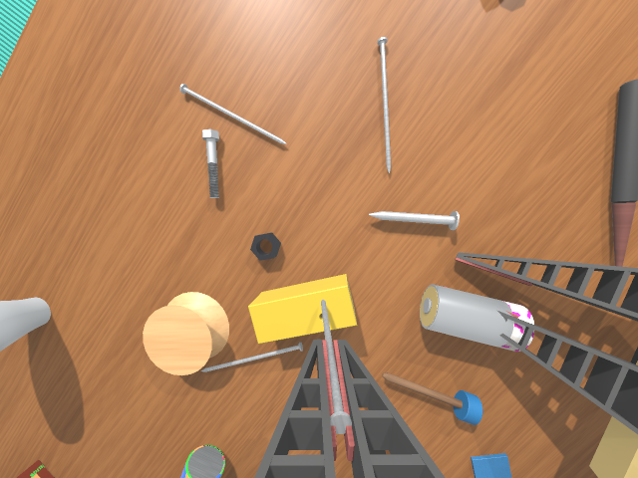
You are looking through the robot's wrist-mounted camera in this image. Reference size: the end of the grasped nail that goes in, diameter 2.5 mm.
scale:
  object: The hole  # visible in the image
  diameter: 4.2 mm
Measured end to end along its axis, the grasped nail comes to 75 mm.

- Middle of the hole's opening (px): x=323, y=317
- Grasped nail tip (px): x=322, y=299
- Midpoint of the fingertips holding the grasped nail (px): x=329, y=345
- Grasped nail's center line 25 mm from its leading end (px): x=326, y=322
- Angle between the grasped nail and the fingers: 5 degrees
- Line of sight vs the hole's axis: 23 degrees
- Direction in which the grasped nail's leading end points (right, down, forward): [-0.02, -0.18, 0.98]
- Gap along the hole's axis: 4.0 mm
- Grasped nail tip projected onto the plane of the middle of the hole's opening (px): x=323, y=296

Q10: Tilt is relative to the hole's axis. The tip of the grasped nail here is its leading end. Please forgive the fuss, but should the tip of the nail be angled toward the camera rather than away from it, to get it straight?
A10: No

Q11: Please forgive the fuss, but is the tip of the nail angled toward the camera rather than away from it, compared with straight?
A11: Yes

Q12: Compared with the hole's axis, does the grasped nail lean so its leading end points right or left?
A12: Left

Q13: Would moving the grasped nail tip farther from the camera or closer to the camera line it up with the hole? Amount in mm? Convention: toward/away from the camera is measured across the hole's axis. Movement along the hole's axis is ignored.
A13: 11.4 mm farther
